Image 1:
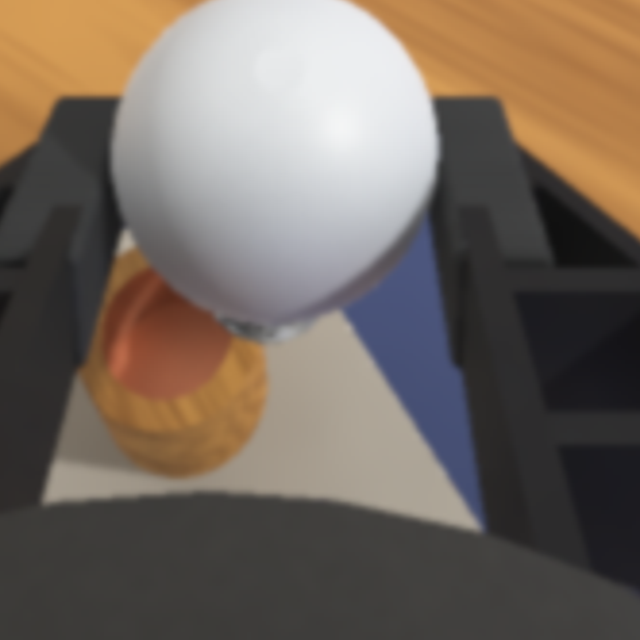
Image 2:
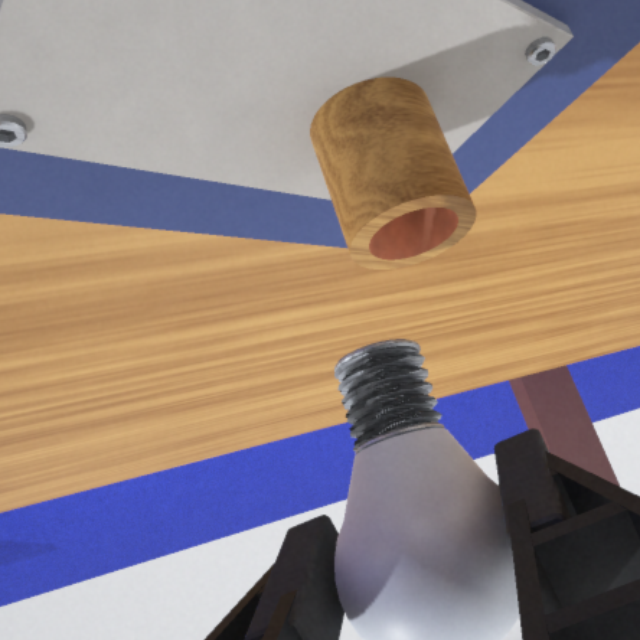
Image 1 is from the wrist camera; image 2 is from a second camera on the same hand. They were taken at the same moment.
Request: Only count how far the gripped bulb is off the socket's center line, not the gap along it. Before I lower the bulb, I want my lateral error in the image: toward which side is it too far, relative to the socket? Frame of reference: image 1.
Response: The right.

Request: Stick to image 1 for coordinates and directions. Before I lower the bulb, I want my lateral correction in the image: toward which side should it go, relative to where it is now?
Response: The left.

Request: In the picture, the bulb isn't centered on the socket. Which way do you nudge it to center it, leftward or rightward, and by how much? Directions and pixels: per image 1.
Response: Leftward, 14 mm

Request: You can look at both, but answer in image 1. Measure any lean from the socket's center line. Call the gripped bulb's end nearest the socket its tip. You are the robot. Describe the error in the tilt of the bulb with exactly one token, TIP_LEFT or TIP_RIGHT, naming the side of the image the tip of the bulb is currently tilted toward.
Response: TIP_LEFT

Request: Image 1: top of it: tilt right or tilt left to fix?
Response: left

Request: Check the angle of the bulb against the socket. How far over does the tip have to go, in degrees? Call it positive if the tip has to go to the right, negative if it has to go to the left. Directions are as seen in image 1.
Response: +3°
